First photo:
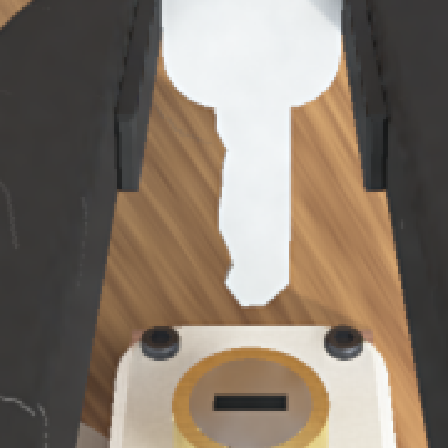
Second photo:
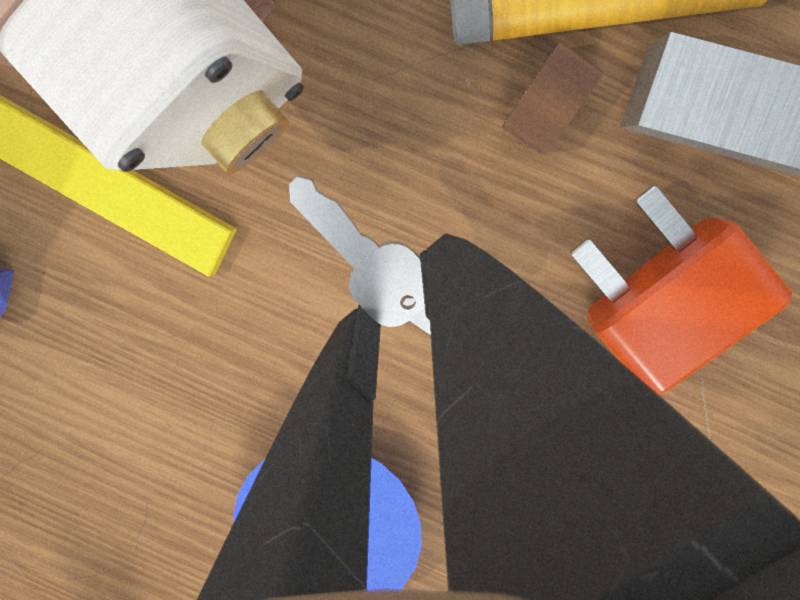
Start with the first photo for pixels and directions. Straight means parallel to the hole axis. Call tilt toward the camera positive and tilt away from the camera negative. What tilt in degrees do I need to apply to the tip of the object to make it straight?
-10°

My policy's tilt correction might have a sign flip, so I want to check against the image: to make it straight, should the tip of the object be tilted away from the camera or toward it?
The tip should be tilted away from the camera.

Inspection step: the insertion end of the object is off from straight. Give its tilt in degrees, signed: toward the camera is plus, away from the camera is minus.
10°

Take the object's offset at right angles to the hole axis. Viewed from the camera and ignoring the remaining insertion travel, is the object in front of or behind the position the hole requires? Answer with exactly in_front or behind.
behind
